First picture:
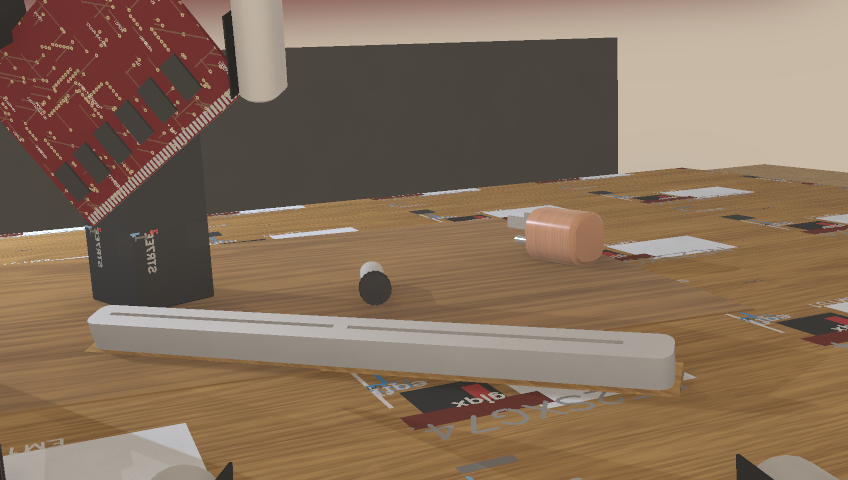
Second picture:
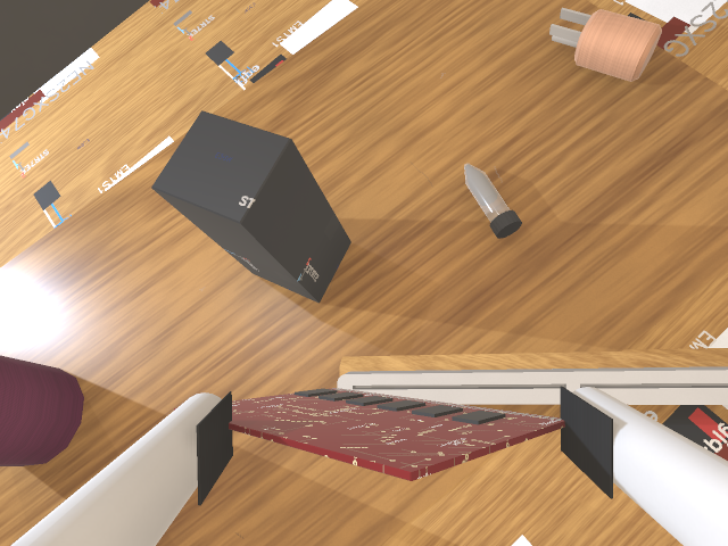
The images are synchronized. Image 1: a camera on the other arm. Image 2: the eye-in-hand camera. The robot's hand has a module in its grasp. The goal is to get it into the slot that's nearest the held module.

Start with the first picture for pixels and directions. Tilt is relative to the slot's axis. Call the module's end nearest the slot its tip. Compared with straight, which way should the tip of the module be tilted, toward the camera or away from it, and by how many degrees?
Away from the camera, 23°

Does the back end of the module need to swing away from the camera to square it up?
No
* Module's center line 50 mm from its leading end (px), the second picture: x=315, y=424
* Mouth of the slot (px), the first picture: x=216, y=319
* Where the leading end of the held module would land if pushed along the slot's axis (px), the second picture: x=441, y=378
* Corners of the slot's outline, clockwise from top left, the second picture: x=356, y=385, x=561, y=384, x=561, y=388, x=357, y=389
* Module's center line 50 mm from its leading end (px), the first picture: x=69, y=47
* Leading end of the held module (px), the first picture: x=165, y=162

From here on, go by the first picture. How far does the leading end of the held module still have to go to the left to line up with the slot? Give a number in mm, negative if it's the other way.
-3

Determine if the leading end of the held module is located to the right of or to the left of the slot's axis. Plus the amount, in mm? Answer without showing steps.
Left, 3 mm
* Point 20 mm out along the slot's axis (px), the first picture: x=203, y=272
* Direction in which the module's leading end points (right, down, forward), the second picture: [0.71, 0.07, 0.70]

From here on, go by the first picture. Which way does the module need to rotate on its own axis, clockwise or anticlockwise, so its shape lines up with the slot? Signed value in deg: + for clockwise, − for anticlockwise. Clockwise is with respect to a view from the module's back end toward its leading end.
-1
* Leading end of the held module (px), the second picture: x=429, y=402
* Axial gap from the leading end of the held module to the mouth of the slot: 62 mm

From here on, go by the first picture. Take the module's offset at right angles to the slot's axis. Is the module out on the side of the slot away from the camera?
Yes
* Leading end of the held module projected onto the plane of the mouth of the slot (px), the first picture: x=207, y=313
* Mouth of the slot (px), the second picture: x=454, y=386

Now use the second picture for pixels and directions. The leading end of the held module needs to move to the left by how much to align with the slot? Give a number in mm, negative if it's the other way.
-6
